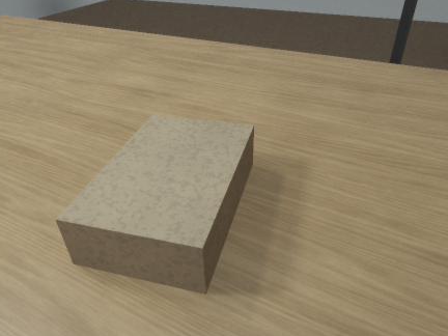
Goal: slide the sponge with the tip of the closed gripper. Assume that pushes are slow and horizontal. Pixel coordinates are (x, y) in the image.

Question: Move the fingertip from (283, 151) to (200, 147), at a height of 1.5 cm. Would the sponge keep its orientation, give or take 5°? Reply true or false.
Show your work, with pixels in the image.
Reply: In the image, it goes mostly left.
The center of mass is at (173, 186).
The push's line passes above the center of mass.
Pushing left, above the center of mass, turns it counterclockwise.
Answer: false
